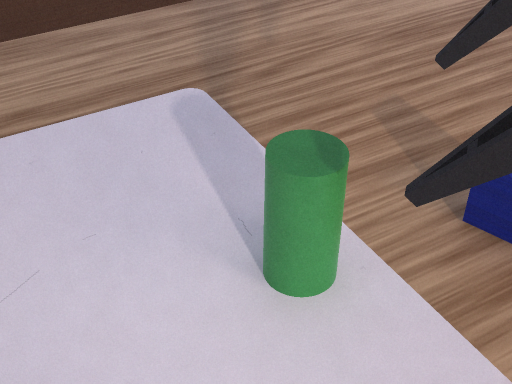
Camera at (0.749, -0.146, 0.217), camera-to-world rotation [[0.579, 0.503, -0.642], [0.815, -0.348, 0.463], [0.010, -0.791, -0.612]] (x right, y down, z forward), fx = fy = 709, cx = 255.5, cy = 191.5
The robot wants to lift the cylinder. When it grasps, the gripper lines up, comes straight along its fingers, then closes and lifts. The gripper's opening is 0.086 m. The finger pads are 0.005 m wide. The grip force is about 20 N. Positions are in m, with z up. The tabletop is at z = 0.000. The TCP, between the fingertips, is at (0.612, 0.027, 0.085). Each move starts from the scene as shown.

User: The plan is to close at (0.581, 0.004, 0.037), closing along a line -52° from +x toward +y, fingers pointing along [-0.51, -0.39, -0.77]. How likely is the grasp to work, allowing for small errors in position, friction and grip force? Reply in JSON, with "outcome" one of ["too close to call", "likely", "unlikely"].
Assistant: {"outcome": "likely"}

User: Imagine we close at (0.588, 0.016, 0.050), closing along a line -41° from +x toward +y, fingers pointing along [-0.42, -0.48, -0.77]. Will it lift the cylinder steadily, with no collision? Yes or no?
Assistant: No

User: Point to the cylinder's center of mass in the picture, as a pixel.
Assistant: (303, 215)

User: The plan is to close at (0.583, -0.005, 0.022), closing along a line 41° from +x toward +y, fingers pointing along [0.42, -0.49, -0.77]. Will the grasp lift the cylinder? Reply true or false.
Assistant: true

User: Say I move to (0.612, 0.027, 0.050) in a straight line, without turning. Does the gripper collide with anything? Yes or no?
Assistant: No

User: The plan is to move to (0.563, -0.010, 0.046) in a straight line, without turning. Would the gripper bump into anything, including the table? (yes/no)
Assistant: no
